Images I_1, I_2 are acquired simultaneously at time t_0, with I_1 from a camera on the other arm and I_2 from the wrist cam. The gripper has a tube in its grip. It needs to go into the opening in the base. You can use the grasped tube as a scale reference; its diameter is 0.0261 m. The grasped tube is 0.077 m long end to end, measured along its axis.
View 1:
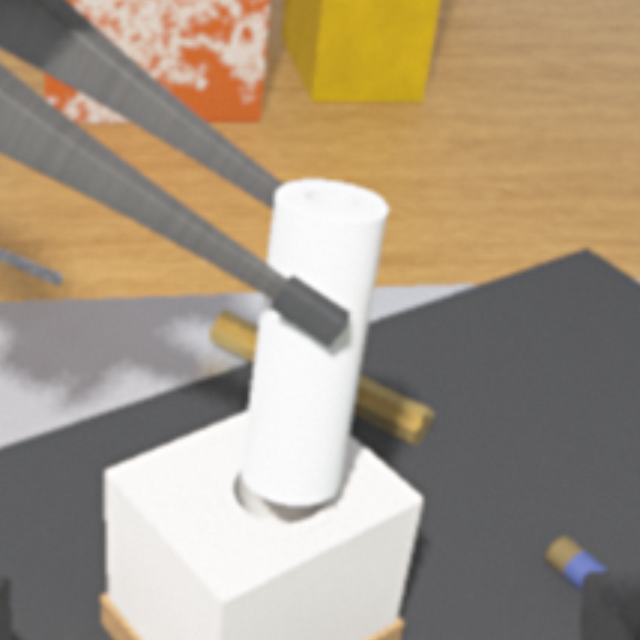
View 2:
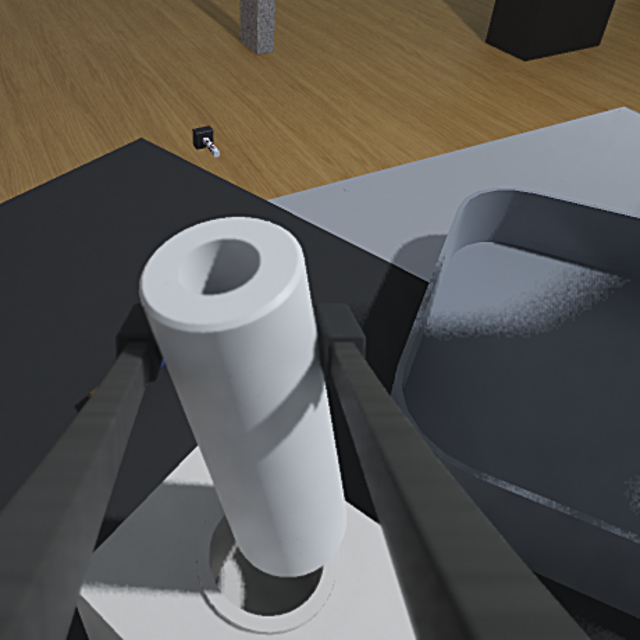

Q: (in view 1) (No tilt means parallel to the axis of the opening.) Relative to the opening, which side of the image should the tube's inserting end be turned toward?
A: Right

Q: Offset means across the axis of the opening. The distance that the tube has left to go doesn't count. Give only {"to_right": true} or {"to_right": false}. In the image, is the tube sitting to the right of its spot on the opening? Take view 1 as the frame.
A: {"to_right": true}

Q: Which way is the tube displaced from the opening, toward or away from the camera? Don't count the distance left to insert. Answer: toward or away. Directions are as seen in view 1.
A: toward

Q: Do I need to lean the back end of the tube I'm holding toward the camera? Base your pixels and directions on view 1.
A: Yes.
